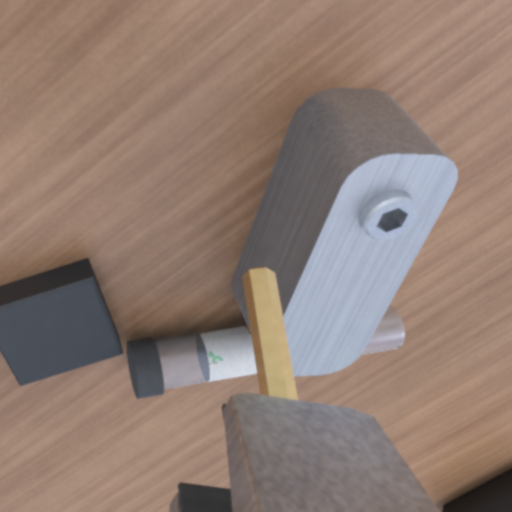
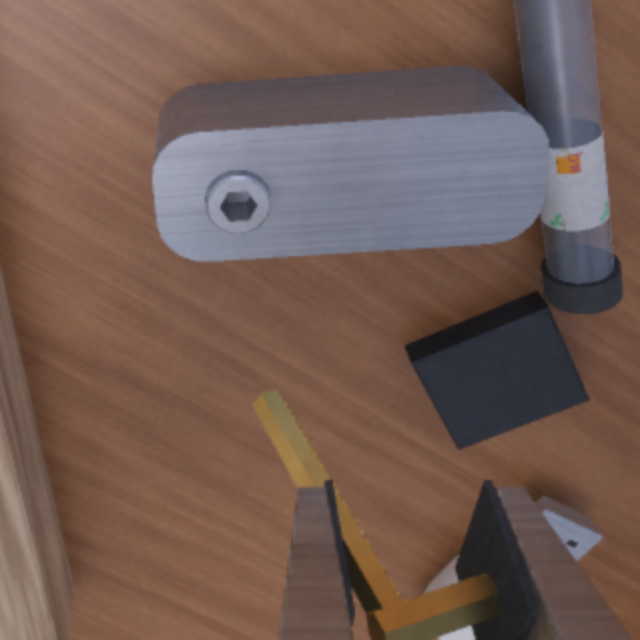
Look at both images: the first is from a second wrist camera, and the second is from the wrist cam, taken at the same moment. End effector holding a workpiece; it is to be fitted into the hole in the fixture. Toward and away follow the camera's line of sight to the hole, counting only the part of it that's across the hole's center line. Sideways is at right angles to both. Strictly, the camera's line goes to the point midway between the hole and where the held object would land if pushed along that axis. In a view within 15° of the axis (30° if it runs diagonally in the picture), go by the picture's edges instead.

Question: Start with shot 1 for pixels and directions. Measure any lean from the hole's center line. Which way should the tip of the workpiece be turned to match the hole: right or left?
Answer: Left
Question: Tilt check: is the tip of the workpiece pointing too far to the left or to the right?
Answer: right
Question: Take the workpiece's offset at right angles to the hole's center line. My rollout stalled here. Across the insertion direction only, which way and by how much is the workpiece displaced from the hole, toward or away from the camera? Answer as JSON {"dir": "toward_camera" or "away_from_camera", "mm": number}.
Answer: {"dir": "toward_camera", "mm": 15.3}
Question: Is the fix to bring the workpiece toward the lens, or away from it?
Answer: Away from the lens, 15.3 mm.
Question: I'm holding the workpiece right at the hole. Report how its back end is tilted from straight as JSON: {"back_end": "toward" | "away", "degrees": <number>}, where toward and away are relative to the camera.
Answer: {"back_end": "away", "degrees": 10}
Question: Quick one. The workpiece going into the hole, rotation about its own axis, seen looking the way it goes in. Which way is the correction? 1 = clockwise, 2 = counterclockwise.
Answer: 2
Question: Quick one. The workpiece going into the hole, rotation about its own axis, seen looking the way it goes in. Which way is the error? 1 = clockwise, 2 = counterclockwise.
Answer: 1
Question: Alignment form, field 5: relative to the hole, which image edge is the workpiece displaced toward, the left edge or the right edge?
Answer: Left edge
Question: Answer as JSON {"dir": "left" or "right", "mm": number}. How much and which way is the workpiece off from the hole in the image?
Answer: {"dir": "left", "mm": 20.6}
